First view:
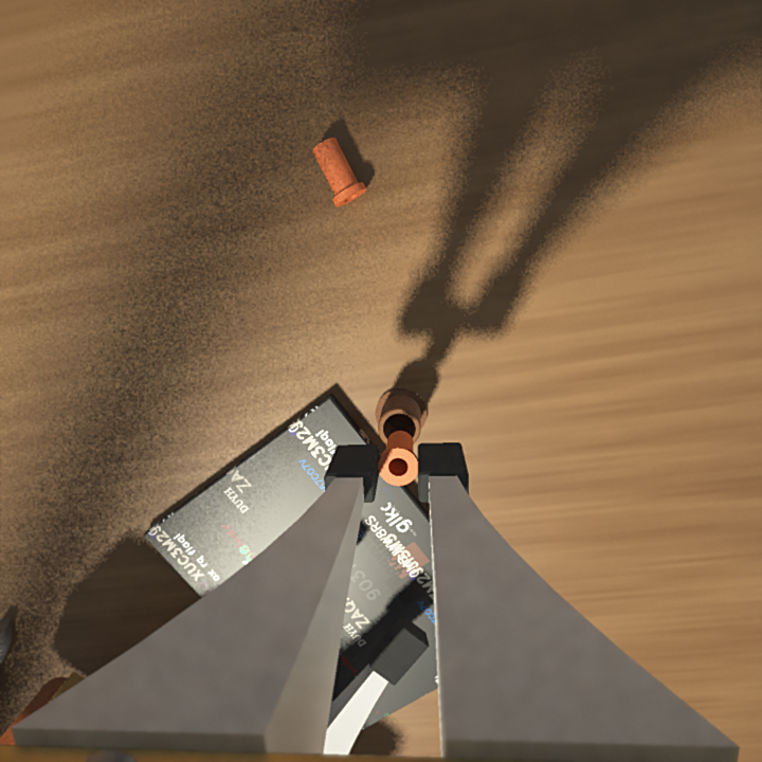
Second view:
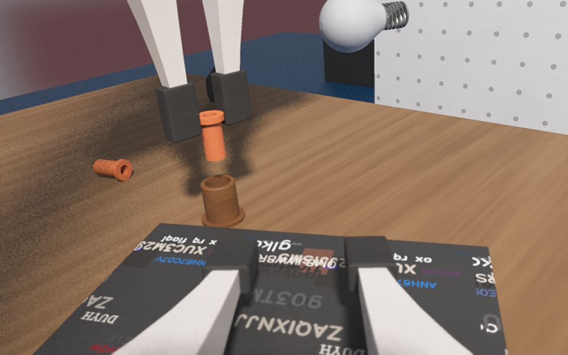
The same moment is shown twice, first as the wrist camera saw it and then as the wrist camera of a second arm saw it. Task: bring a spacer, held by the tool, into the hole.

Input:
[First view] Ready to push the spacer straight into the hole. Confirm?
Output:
Yes. It's lined up and straight, so push it straight in.
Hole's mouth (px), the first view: (399, 428)
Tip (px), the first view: (400, 443)
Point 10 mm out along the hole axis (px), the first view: (398, 440)
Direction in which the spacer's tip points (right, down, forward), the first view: [0.07, -0.25, 0.97]
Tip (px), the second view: (215, 157)
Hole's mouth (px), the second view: (217, 181)
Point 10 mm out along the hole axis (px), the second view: (213, 157)
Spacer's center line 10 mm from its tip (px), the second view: (211, 131)
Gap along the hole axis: 10 mm
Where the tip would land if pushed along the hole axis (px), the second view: (220, 181)
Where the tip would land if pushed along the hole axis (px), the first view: (401, 431)
